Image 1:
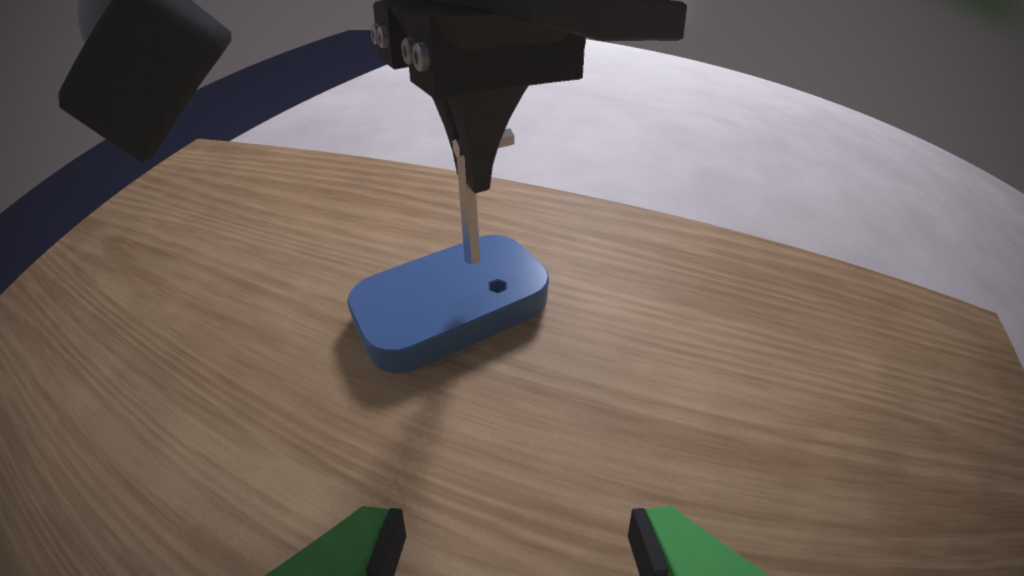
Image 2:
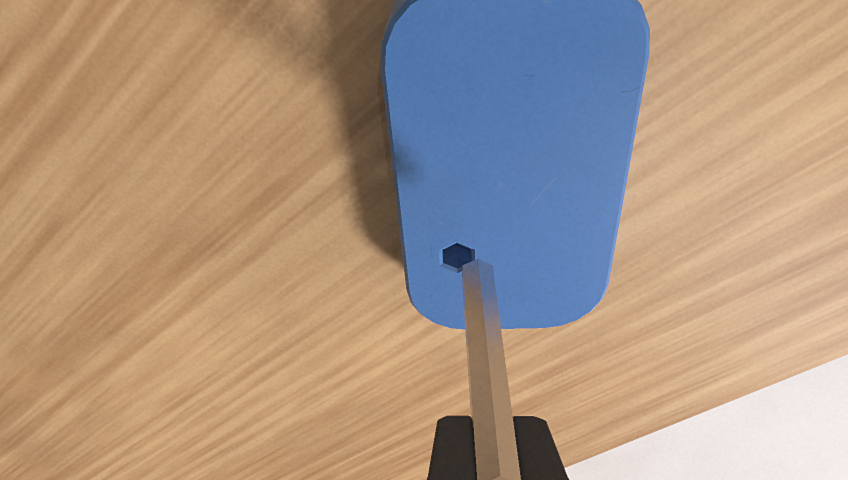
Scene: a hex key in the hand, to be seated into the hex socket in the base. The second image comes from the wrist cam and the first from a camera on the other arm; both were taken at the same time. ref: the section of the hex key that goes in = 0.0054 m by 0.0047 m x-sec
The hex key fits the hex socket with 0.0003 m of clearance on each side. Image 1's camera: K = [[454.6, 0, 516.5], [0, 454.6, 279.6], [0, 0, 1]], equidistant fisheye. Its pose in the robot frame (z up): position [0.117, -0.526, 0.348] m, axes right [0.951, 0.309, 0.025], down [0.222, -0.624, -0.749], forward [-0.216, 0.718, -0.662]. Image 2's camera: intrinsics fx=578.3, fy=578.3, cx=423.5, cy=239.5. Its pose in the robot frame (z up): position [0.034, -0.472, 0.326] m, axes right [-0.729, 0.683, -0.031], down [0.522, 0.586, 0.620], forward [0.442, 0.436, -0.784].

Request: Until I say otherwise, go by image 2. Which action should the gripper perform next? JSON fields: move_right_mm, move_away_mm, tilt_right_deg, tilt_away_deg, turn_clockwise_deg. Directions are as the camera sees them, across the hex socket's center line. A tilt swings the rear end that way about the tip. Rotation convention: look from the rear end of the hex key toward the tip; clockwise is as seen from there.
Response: {"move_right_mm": -3.3, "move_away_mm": 7.2, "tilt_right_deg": -1, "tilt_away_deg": 0, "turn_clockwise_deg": -4}
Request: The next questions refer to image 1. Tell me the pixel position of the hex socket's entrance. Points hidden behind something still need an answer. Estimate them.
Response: [497, 286]
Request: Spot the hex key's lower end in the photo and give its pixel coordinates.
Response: [472, 260]
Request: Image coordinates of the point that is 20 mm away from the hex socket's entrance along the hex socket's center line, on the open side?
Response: [497, 238]
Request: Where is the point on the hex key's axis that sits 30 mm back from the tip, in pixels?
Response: [467, 176]
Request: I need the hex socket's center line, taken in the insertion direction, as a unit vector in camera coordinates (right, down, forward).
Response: [-0.02, 0.75, 0.66]
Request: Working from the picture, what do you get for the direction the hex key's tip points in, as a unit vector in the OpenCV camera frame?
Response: [-0.01, 0.76, 0.65]
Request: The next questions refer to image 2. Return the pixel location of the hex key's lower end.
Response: [477, 270]
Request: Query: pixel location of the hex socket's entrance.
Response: [457, 257]
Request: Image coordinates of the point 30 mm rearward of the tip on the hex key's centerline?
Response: [493, 436]
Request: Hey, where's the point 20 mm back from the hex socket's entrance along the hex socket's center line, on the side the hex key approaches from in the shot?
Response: [458, 340]
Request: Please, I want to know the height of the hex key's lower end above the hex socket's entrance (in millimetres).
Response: 12 mm
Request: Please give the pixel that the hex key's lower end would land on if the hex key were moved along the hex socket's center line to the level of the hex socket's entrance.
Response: [474, 225]
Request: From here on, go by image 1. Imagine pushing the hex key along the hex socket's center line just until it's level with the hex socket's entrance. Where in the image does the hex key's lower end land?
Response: [474, 287]
